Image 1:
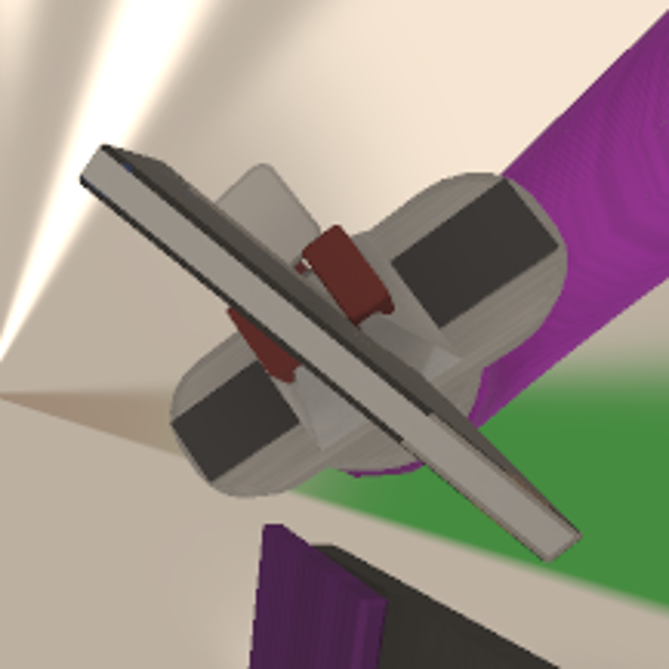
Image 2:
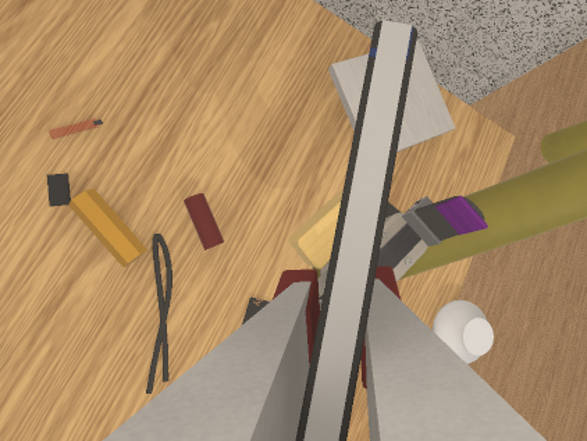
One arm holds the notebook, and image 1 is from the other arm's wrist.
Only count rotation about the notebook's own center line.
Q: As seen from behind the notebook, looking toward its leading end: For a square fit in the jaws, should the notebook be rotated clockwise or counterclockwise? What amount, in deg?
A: counterclockwise, 13°
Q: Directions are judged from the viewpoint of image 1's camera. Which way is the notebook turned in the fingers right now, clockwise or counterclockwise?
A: counterclockwise
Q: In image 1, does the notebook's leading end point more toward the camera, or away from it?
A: toward
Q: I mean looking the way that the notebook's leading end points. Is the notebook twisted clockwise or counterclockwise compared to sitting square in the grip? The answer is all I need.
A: clockwise
